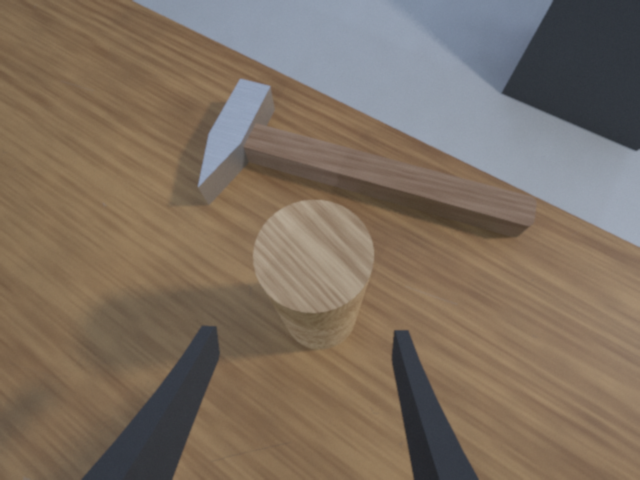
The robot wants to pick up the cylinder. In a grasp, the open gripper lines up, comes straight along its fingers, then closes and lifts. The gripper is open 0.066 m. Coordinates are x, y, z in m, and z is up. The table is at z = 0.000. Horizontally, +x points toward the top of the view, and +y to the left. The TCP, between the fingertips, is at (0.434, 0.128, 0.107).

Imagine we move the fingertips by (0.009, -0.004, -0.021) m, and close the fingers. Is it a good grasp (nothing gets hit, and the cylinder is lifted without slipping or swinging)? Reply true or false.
false
